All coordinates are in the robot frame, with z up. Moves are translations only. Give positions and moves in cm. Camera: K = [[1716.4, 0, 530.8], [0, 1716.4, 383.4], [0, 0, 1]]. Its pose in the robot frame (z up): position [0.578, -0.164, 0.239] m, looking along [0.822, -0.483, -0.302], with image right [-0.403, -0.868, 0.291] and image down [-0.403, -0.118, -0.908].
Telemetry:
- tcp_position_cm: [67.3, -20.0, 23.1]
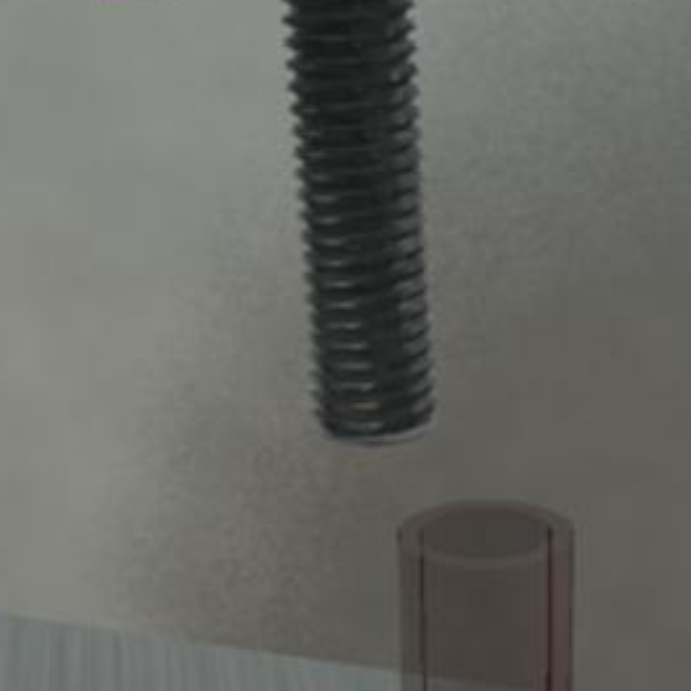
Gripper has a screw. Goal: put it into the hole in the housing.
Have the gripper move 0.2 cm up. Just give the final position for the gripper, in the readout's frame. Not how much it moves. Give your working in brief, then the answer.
Now at [67.3, -20.0, 23.1]
Move by [0.0, 0.0, 0.2]
x: 67.3 + 0.0 = 67.3
y: -20.0 + 0.0 = -20.0
z: 23.1 + 0.2 = 23.3
Answer: [67.3, -20.0, 23.3]

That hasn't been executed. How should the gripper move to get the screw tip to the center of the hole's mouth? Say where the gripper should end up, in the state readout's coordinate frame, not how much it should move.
[67.5, -21.1, 22.3]
